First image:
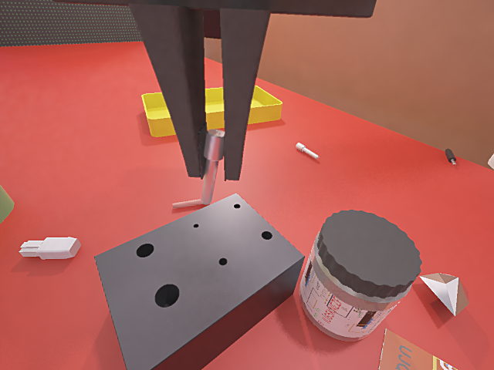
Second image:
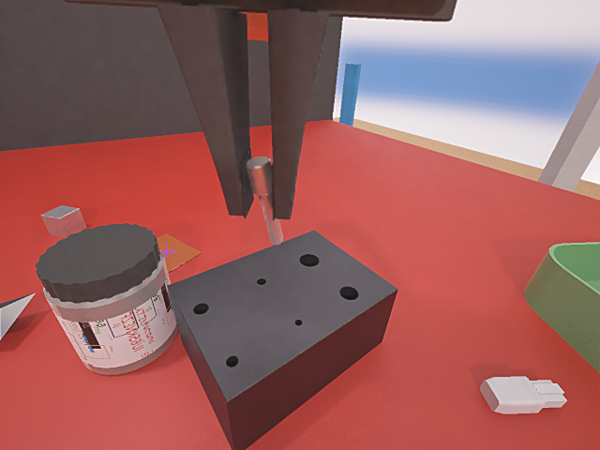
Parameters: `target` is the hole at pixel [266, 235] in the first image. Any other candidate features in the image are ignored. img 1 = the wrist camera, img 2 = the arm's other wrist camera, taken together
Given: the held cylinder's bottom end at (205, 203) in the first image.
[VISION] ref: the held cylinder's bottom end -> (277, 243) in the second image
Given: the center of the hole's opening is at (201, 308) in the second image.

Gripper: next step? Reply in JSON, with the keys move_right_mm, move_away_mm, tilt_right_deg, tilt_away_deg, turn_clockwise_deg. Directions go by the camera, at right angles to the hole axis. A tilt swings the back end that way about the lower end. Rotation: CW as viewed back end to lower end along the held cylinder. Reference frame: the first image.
{"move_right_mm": 39.0, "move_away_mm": 8.5, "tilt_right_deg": -11, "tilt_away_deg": -6, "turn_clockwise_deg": 0}
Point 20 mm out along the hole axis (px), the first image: (269, 215)
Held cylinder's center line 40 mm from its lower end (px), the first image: (216, 138)
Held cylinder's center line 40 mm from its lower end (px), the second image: (259, 167)
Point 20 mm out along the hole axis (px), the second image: (195, 279)
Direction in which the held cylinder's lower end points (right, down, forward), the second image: [0.14, 0.79, 0.60]
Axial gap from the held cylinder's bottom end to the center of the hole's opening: 37 mm
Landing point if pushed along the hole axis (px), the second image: (277, 298)
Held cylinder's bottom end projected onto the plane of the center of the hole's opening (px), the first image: (209, 244)

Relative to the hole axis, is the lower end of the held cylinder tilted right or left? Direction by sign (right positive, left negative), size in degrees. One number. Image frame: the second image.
12

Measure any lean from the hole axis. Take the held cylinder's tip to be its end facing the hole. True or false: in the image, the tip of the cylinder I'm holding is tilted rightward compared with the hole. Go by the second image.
True
